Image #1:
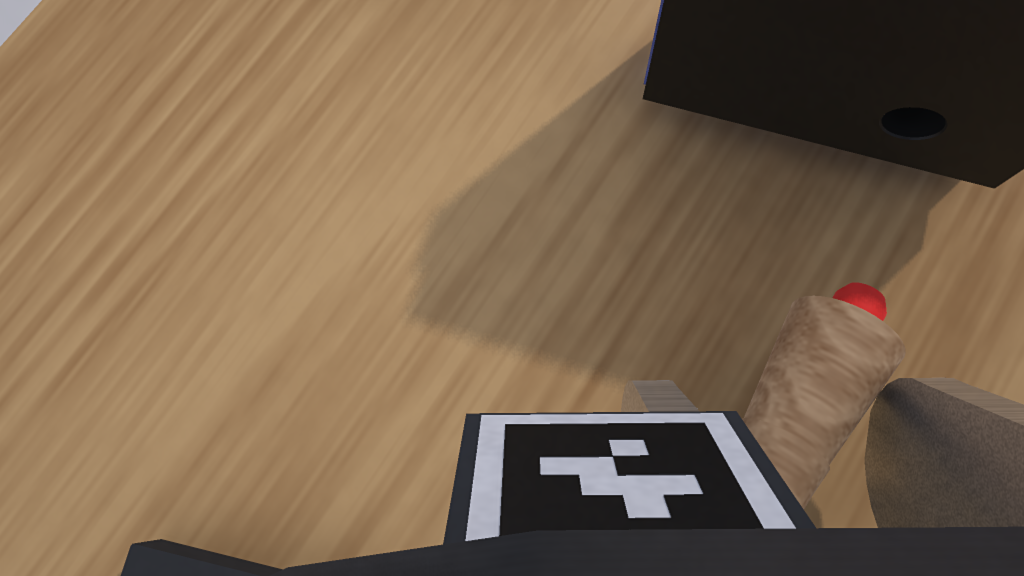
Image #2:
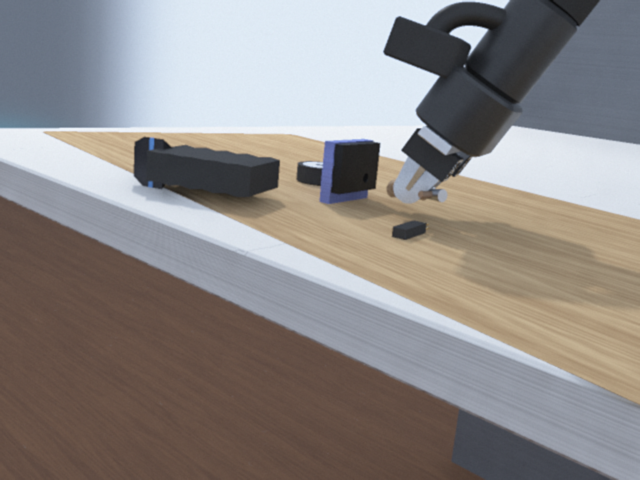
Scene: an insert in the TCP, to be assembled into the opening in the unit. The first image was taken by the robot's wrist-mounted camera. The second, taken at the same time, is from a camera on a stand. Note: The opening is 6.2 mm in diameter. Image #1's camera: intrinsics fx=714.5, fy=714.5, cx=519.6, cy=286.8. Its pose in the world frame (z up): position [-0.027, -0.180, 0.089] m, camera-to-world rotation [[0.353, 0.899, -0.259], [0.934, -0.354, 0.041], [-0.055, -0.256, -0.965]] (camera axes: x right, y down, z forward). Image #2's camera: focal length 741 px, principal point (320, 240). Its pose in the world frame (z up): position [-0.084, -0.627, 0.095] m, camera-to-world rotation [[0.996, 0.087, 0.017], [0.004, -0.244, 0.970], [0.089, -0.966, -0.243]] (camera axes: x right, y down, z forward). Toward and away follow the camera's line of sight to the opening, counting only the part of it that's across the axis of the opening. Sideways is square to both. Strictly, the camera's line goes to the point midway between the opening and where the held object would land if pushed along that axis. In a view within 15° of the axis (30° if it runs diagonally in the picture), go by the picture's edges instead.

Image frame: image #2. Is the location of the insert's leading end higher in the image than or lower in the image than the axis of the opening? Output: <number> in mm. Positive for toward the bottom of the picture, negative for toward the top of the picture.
3.3
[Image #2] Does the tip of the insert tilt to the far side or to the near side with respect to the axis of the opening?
far side
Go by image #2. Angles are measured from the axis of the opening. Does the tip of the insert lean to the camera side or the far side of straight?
It leans to the far side, by 17°.
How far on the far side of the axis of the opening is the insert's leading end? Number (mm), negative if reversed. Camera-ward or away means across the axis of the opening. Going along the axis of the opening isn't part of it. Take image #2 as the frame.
0.6
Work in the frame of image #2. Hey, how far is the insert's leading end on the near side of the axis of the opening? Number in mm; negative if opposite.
-0.6
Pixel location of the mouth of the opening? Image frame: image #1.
(912, 124)
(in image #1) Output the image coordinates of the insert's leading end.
(865, 294)
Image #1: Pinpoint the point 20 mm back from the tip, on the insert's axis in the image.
(779, 452)
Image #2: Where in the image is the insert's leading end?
(388, 187)
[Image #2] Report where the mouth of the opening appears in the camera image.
(365, 177)
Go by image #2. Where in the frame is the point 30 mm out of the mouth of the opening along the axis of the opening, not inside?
(403, 185)
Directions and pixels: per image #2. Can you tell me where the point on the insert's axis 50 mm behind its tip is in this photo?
(442, 195)
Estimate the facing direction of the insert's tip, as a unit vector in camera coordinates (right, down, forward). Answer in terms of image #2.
[-0.58, -0.15, 0.80]
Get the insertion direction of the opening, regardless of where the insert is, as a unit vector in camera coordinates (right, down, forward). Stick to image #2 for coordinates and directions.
[-0.78, -0.22, 0.59]
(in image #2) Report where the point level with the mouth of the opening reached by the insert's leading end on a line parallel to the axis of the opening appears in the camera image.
(365, 182)
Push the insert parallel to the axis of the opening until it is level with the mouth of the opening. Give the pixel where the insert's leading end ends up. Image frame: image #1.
(898, 138)
